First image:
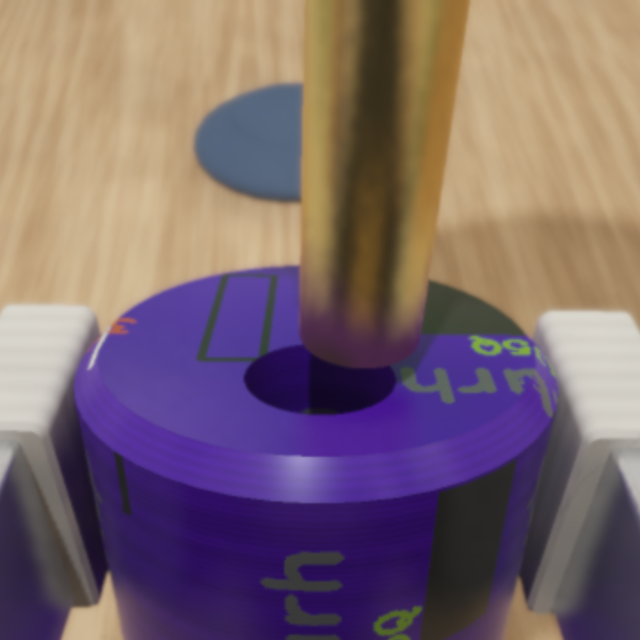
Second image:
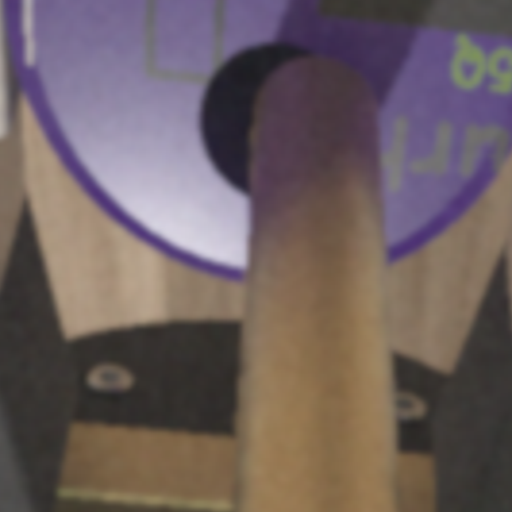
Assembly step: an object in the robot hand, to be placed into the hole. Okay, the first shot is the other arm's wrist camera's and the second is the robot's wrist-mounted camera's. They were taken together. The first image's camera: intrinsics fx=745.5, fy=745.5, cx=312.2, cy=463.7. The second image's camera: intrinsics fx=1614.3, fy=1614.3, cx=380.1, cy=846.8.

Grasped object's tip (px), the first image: (359, 332)
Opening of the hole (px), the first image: (320, 376)
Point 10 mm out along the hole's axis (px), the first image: (322, 254)
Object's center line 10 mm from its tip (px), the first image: (369, 212)
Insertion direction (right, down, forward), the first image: [-0.01, 0.82, 0.57]
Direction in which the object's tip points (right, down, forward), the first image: [-0.03, 0.73, 0.68]
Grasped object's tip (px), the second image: (316, 120)
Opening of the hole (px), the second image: (276, 125)
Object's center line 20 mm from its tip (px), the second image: (316, 256)
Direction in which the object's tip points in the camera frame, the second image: [-0.03, -0.76, 0.65]
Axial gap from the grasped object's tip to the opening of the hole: 3.1 mm
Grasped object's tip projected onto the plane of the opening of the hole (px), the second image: (317, 107)
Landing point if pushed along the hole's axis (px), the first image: (357, 367)
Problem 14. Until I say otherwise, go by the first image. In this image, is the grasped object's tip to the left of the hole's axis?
No
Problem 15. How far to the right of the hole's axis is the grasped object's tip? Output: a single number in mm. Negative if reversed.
3.0
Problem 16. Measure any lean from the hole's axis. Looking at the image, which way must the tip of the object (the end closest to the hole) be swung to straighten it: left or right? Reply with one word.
right
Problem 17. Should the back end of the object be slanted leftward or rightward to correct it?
It should be slanted leftward.
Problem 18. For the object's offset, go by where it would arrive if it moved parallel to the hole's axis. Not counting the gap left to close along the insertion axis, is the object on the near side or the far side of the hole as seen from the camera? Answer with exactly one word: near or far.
far
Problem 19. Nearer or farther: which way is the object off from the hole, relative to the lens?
Farther
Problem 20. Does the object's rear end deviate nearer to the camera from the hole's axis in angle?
Yes
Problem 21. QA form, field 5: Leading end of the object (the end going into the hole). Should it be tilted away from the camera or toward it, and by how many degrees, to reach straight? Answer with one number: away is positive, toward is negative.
-9°
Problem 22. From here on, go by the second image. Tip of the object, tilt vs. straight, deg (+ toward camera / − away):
9°
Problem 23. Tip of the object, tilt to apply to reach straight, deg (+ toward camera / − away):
-9°
